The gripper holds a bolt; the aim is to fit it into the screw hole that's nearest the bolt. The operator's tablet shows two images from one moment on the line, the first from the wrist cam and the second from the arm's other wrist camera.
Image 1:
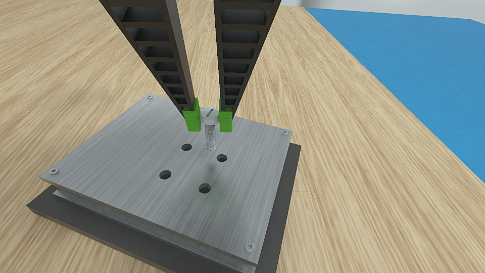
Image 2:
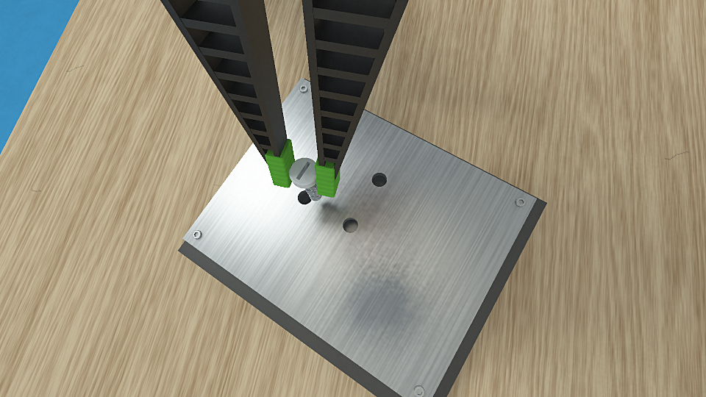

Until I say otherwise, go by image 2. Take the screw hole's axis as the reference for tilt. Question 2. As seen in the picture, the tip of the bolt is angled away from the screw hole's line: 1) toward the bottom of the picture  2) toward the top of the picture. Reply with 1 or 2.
1
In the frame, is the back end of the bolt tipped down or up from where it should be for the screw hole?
up
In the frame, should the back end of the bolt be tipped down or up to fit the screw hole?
down
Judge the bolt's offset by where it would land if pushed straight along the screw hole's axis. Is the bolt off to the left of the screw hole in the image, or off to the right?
It's off to the right.
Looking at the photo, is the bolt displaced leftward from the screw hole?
No
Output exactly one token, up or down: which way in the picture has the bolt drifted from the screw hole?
down
